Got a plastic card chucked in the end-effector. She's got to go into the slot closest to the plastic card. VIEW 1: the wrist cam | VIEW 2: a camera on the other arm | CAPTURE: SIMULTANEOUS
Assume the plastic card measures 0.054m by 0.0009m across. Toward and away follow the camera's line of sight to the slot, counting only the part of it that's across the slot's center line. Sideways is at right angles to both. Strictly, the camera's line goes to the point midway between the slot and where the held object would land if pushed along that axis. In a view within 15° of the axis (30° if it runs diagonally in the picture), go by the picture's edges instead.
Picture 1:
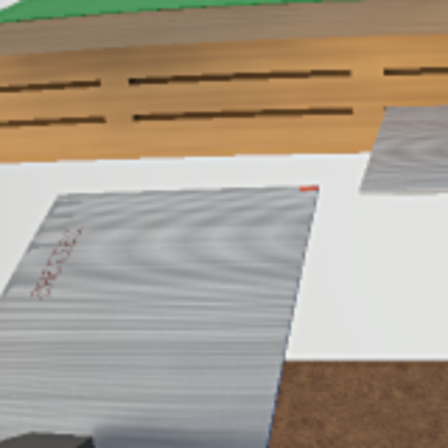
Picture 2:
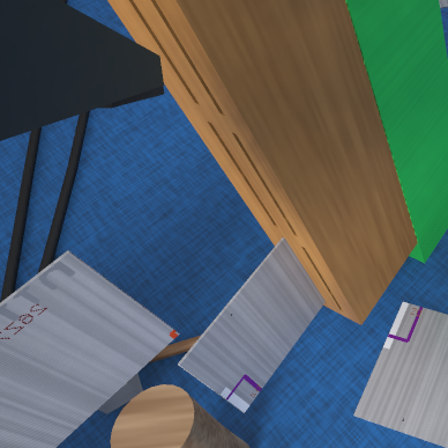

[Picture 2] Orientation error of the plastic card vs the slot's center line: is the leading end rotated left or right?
right
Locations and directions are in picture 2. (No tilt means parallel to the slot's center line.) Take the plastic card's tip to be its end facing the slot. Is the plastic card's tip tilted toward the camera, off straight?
Yes.
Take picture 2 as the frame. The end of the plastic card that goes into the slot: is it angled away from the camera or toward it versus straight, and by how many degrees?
Toward the camera, 8°
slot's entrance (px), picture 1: [239, 114]
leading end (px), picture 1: [183, 191]
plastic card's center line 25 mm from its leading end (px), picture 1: [151, 269]
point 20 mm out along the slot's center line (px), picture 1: [217, 141]
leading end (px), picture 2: [131, 297]
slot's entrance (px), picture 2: [246, 180]
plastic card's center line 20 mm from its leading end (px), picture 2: [64, 354]
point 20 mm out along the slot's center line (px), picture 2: [201, 229]
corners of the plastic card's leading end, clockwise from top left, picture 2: [71, 252], [176, 330], [177, 332], [73, 254]
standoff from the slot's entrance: 4.5 cm
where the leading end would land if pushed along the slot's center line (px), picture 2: [242, 177]
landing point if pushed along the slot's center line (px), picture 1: [238, 120]
